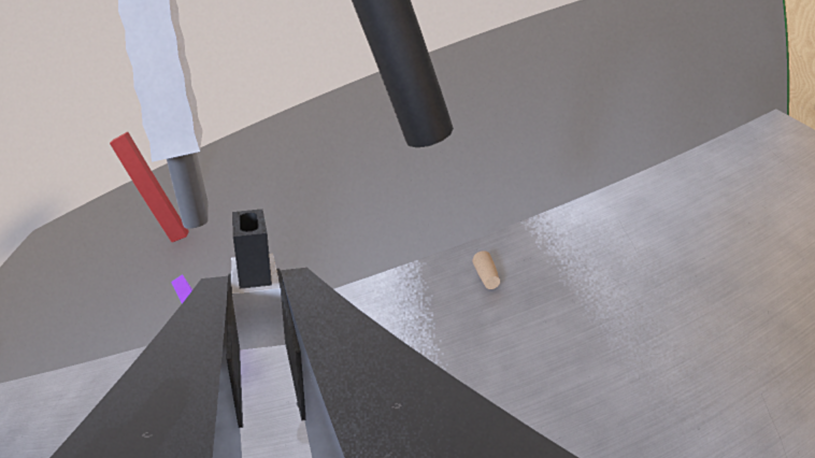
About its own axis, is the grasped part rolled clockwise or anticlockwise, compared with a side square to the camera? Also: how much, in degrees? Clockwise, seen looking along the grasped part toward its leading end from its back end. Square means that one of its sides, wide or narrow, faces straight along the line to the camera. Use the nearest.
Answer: Clockwise, 7°
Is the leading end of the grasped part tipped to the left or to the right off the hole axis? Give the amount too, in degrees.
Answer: Right, 6°
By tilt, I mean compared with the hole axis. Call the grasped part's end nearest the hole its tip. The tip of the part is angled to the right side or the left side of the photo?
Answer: It is angled to the right side.
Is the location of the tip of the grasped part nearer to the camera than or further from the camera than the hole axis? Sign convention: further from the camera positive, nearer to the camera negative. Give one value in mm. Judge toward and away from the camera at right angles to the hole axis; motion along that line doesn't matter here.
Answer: -25
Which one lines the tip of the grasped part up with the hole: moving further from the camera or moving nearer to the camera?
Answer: Further
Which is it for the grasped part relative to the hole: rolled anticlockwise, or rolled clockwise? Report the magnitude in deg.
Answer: Anticlockwise, 2°
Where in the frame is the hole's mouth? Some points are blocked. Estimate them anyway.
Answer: (248, 221)
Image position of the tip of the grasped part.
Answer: (196, 215)
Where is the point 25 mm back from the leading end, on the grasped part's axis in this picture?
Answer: (158, 43)
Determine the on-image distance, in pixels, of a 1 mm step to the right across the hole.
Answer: 4.9
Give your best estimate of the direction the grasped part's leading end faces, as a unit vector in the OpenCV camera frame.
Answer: [0.16, 0.91, 0.37]
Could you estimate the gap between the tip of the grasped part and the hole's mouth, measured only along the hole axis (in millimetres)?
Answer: 12 mm
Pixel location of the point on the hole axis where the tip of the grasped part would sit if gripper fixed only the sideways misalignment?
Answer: (242, 164)
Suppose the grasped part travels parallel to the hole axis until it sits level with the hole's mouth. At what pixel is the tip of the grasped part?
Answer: (207, 287)
